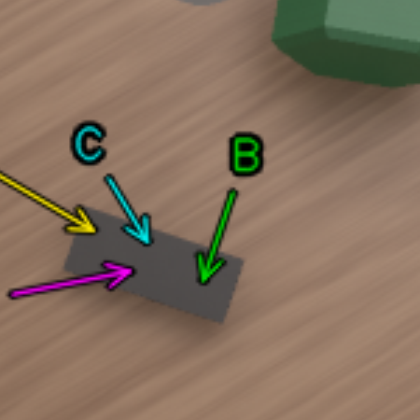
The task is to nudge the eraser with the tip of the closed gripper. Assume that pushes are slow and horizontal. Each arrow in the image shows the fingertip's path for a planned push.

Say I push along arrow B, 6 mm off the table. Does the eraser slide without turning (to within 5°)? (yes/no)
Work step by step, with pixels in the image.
The push goes from [233, 192] to [203, 279].
In the image, it goes mostly down.
The center of mass is at [154, 265].
The push's line passes right of the center of mass.
Pushing down, right of the center of mass, turns it clockwise.
Answer: no
